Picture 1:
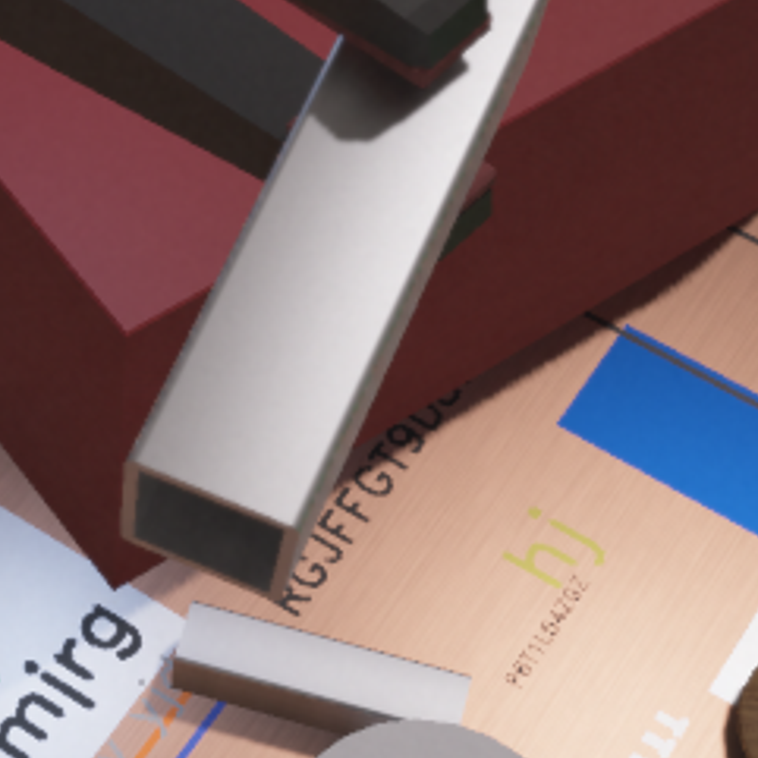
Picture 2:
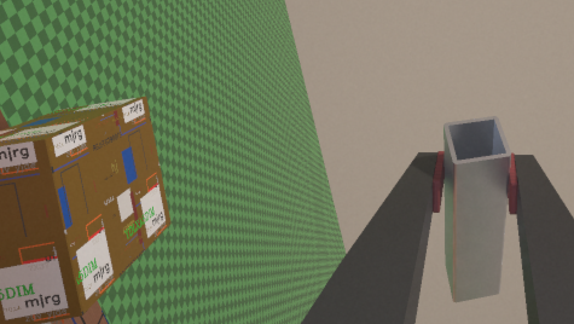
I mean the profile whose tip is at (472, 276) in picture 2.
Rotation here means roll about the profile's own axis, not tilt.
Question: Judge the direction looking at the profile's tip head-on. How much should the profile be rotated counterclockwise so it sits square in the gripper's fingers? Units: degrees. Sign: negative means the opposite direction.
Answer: +14
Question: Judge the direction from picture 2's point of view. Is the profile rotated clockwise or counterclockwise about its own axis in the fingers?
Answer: counterclockwise
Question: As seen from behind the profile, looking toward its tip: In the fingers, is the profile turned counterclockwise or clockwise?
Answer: counterclockwise
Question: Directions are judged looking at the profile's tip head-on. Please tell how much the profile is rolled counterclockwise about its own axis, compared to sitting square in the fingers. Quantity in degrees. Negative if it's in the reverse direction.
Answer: -14
